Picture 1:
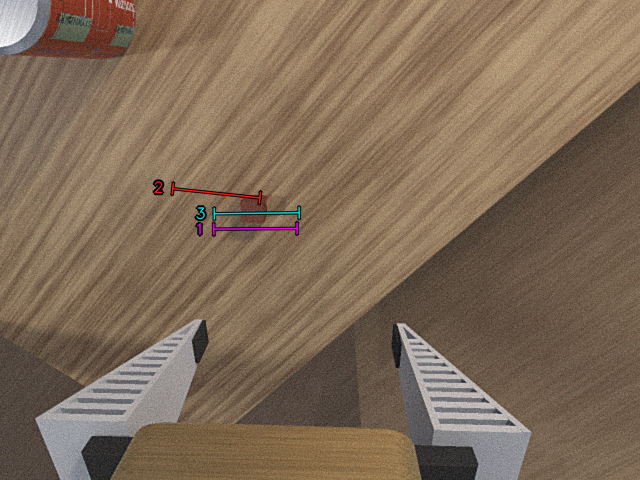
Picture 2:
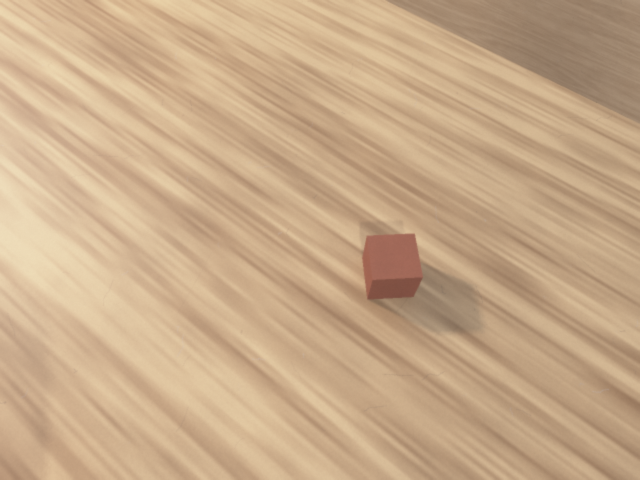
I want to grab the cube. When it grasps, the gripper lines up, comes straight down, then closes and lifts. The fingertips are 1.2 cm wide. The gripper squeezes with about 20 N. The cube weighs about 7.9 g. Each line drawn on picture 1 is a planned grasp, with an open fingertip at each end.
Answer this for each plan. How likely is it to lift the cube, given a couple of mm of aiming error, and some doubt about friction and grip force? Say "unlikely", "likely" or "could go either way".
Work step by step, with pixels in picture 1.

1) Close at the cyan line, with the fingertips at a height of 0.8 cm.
Open fingertips: (214, 213) and (299, 212)
Way in: clear.
The fingers overlap it by 1.3 cm from their tips.
Width at the pads: 2.0 cm
Once gripped, the pads press on it head-on.
Weight: about 7.9 g
Center of mass: (254, 208), 0.7 cm horizontally from the middle of where it's gripped
The pads can hold that.
Answer: likely
